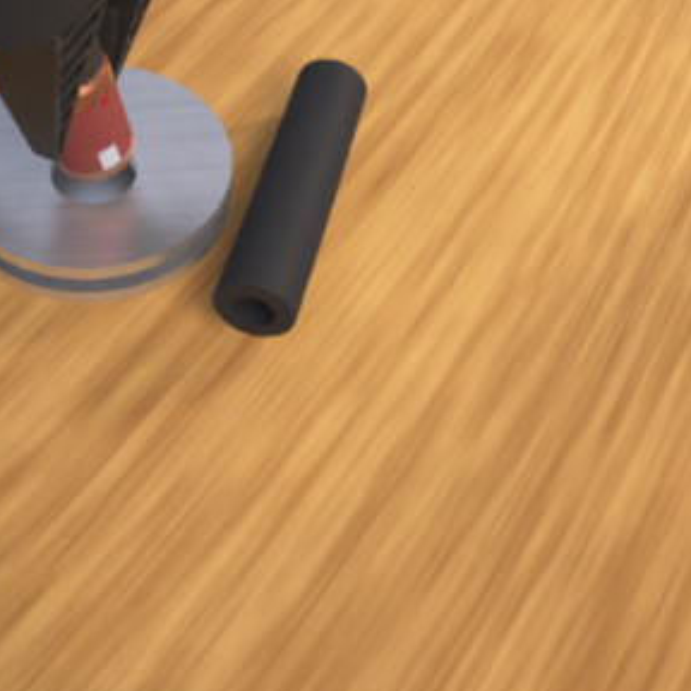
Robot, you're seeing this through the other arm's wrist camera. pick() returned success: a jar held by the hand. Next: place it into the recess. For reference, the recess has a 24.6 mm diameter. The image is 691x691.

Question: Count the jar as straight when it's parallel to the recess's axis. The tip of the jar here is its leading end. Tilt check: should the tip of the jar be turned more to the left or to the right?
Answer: left

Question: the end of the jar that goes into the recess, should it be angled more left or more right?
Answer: left
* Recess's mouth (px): (93, 171)
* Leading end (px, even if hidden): (98, 155)
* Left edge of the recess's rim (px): (49, 173)
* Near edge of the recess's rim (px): (95, 203)
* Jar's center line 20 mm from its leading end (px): (80, 106)
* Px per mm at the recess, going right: 3.6

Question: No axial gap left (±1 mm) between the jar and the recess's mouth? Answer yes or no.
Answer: No
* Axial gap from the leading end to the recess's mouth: 6 mm
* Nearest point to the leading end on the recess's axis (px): (92, 155)
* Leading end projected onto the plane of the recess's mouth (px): (99, 170)
